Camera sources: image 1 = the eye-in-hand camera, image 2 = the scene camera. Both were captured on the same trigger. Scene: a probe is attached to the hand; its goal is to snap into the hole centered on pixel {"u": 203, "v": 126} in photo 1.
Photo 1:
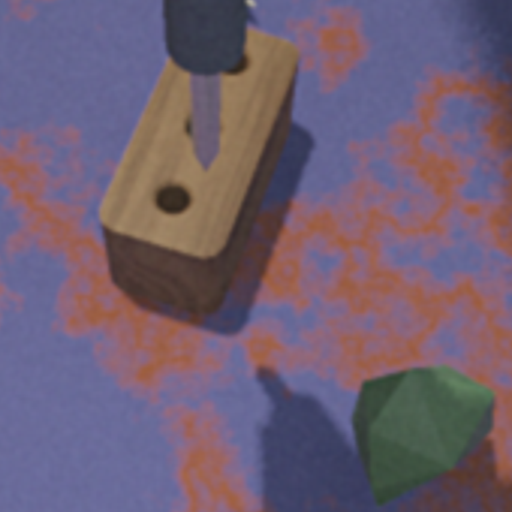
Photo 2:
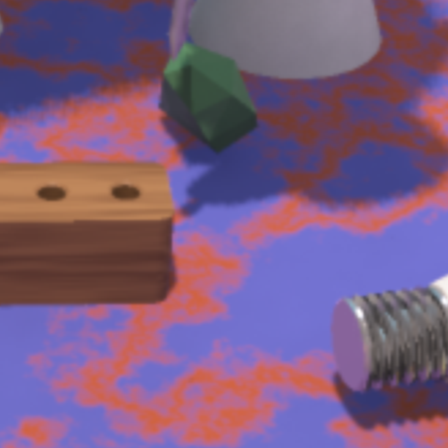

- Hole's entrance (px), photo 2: (51, 191)
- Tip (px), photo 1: (206, 169)
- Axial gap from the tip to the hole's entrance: 3.5 cm
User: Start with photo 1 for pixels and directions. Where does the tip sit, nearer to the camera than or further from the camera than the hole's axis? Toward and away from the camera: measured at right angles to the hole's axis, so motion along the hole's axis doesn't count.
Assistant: Nearer
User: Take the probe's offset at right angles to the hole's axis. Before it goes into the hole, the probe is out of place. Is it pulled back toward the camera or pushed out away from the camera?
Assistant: Pulled back
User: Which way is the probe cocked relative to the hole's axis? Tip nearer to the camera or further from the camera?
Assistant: Further
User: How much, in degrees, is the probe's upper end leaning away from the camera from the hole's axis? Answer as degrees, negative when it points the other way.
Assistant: -6
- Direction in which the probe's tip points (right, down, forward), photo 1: [0.00, 0.29, 0.96]
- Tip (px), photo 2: (173, 60)
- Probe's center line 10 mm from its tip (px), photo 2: (178, 29)
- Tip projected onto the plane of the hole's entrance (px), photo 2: (166, 166)
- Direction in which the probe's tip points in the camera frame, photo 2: [-0.13, 0.86, 0.50]
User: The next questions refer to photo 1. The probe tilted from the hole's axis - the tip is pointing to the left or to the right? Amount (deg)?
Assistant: 0°
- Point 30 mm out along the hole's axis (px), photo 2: (54, 100)
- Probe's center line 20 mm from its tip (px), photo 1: (205, 113)
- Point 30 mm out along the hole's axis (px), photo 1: (203, 39)
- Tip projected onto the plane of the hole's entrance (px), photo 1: (205, 259)
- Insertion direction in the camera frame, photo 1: [0.00, 0.38, 0.93]
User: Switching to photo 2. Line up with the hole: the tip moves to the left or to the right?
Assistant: Left
